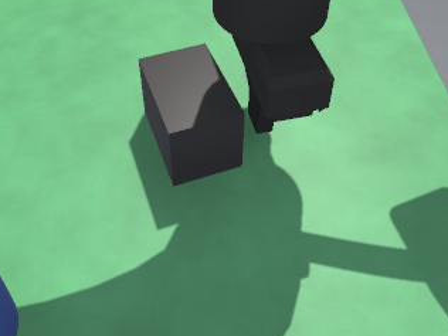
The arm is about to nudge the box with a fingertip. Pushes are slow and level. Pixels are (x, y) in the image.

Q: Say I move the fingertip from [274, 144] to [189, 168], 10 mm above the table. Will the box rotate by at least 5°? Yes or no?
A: Yes
